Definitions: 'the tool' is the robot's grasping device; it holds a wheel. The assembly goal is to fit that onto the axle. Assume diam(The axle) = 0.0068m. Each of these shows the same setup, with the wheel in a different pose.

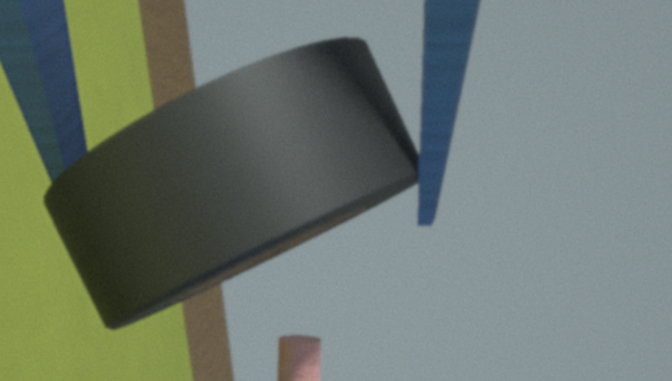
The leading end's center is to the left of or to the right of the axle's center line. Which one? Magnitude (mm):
5.3 mm left
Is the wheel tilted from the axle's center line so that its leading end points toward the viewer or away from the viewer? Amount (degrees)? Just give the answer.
7.0° toward
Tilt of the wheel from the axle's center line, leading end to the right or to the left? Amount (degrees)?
27.5° right
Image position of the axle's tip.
[299, 338]
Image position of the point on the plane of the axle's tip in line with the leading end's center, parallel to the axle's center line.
[265, 340]
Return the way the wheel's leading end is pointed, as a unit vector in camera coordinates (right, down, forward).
[0.44, 0.90, 0.06]

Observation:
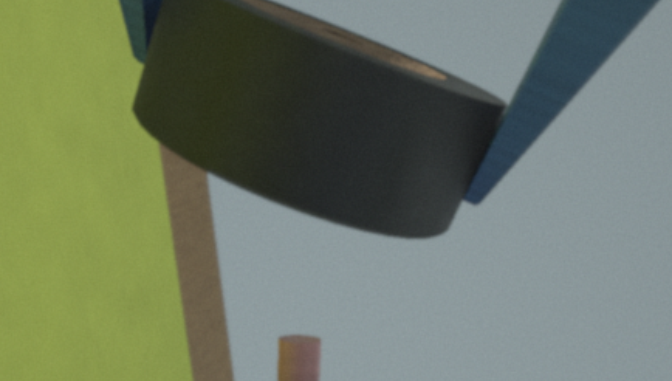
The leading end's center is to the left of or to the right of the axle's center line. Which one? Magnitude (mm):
2.0 mm left
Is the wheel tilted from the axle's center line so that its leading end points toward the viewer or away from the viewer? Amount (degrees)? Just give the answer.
12.8° away
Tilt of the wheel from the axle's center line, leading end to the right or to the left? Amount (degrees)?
19.1° left
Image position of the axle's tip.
[299, 338]
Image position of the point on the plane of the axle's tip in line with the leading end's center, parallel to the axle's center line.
[287, 330]
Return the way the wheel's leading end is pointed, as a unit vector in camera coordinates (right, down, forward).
[-0.34, 0.85, 0.40]

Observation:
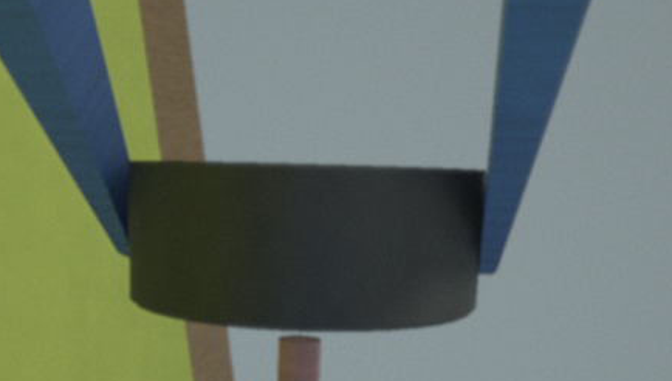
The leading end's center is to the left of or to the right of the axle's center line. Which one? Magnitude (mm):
0.0 mm
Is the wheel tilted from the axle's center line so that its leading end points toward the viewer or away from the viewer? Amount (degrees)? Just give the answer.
0.0°
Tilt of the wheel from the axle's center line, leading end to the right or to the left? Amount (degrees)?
0.0°
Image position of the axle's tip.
[299, 338]
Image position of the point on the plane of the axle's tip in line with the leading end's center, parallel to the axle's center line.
[299, 338]
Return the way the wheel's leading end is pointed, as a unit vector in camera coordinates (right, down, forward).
[-0.03, 0.98, 0.20]

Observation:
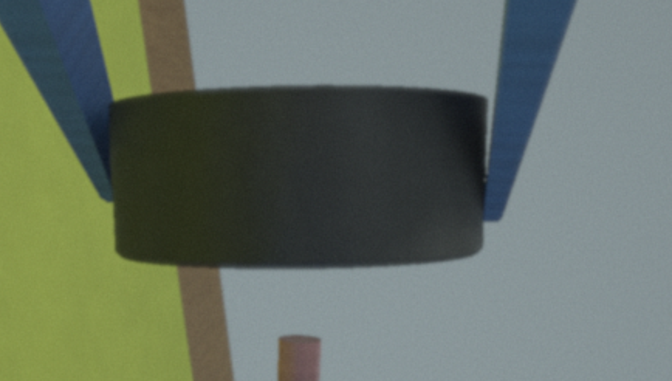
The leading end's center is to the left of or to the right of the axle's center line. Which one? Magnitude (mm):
0.8 mm left
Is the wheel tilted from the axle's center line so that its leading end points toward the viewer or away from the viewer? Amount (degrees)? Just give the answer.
0.6° toward
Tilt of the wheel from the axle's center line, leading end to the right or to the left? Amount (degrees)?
2.2° right
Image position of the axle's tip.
[299, 338]
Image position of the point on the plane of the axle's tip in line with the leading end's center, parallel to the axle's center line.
[294, 345]
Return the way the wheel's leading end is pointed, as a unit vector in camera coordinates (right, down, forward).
[0.01, 0.98, 0.18]

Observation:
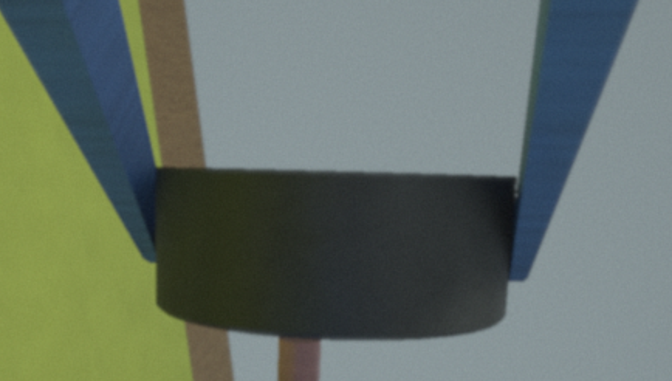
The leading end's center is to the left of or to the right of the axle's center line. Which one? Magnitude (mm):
4.2 mm right
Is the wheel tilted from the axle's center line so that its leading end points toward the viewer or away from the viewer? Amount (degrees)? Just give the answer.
0.0°
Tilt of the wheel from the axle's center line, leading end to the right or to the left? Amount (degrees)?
0.0°
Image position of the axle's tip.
[299, 338]
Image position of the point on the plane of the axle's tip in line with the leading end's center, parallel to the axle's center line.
[326, 340]
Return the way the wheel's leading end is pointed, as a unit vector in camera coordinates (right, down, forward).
[-0.03, 0.98, 0.20]

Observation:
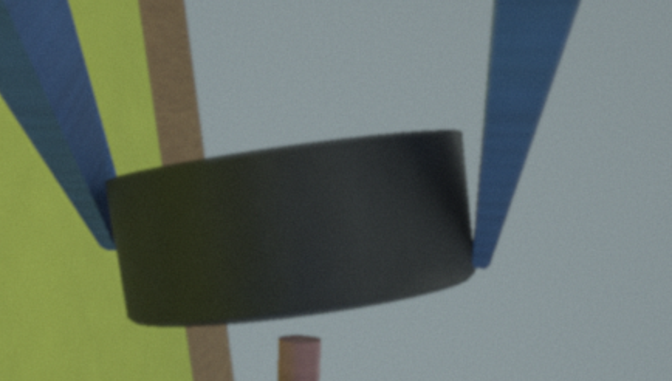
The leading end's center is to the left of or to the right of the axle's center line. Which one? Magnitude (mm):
0.2 mm left
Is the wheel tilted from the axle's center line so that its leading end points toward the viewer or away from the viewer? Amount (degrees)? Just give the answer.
2.1° toward
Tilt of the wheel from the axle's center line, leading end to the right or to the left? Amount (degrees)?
9.4° right
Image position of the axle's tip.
[299, 338]
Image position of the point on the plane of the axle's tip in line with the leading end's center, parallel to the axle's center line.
[298, 340]
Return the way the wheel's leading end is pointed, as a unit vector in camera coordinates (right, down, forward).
[0.13, 0.98, 0.15]

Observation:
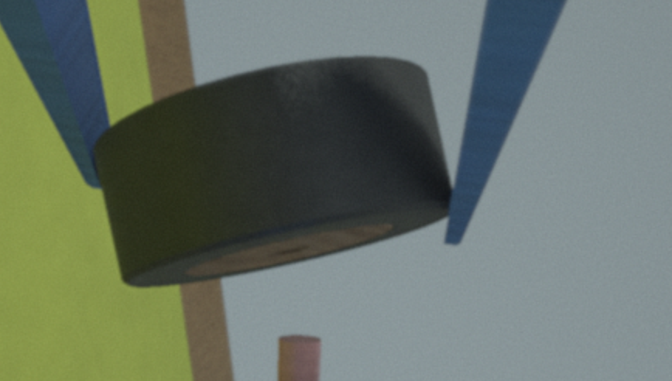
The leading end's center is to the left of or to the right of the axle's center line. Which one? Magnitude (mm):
2.1 mm left
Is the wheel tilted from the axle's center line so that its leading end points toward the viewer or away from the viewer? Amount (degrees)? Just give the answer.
10.8° toward
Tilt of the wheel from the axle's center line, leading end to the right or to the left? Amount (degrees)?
14.2° right
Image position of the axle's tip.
[299, 338]
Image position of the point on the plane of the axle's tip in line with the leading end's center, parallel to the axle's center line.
[286, 334]
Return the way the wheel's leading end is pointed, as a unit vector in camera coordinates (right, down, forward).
[0.21, 0.98, 0.00]

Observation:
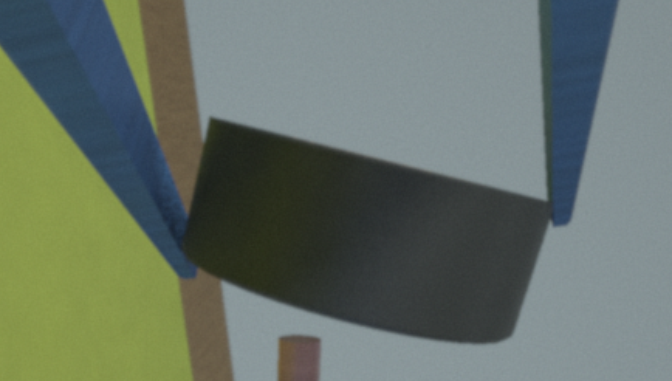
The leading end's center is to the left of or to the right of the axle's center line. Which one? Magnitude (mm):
6.7 mm right
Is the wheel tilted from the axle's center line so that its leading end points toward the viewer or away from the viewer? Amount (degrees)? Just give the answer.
2.0° away
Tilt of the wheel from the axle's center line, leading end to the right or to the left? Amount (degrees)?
12.3° left
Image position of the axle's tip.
[299, 338]
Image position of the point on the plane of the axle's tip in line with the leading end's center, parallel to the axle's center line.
[342, 337]
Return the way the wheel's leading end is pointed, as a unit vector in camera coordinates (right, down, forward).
[-0.24, 0.94, 0.24]
